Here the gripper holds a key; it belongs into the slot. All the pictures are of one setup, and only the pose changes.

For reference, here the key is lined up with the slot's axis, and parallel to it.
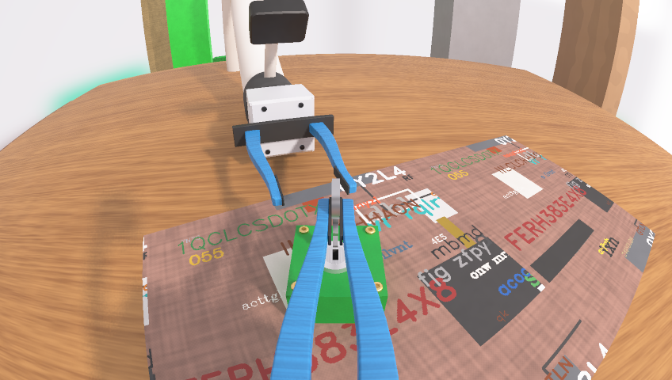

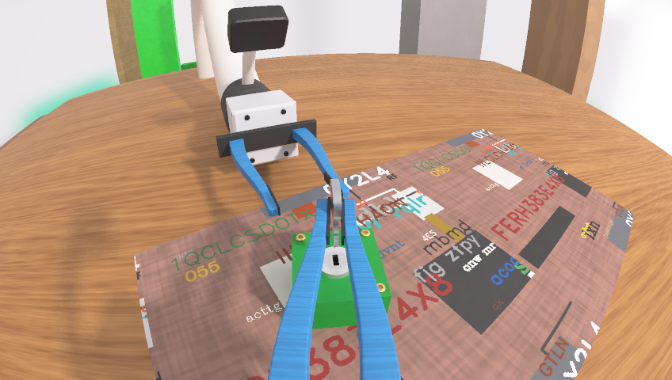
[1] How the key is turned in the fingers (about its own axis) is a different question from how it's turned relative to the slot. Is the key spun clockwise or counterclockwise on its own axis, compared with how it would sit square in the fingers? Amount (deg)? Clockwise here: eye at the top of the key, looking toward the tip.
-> 6° counterclockwise

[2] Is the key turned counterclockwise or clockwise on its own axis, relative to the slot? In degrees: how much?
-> 0°

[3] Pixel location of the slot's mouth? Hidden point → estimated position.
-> (335, 260)

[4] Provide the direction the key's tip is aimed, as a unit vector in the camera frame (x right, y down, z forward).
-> [0.00, 0.82, 0.57]
